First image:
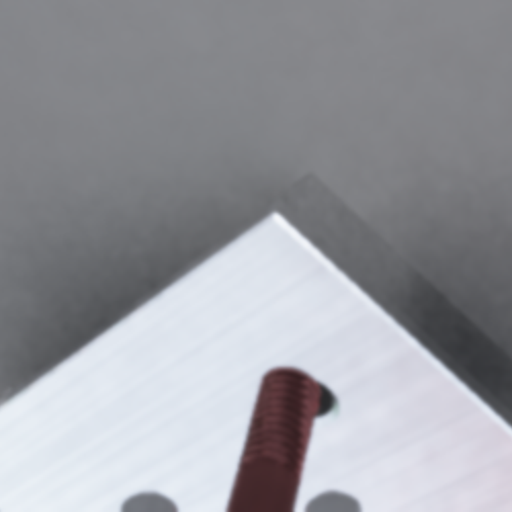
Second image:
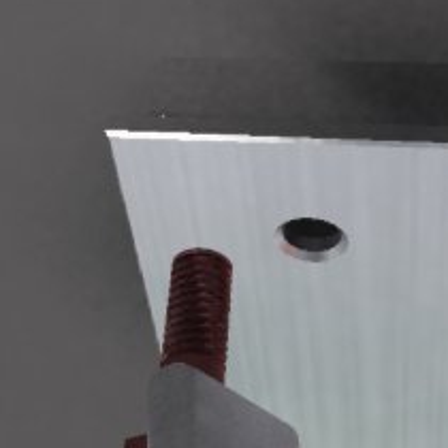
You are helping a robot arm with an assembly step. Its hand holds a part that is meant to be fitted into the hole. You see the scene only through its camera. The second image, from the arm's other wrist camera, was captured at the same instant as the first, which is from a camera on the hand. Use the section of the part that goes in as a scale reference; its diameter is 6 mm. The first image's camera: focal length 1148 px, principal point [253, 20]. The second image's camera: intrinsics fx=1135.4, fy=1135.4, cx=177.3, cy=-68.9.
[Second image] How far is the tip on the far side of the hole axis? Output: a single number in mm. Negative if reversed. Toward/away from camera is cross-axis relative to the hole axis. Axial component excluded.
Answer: -10
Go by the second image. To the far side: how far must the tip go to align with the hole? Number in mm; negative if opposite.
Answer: +10
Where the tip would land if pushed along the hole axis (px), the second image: [216, 172]
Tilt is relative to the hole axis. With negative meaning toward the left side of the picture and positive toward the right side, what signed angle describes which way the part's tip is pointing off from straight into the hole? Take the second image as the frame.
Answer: -3°
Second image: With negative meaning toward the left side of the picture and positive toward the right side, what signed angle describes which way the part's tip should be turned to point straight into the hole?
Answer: +3°
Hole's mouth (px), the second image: [311, 240]
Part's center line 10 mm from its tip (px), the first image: [269, 473]
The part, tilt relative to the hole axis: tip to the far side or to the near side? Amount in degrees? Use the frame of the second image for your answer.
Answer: Near side, 1°
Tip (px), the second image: [202, 264]
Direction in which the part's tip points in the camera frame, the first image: [0.22, -0.52, 0.82]
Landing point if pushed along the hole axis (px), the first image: [313, 307]
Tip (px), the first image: [291, 385]
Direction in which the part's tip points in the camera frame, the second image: [0.10, -0.66, 0.75]
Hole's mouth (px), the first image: [304, 402]
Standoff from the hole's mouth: 11 mm
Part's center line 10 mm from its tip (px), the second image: [193, 362]
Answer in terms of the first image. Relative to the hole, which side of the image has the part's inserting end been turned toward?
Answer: Left
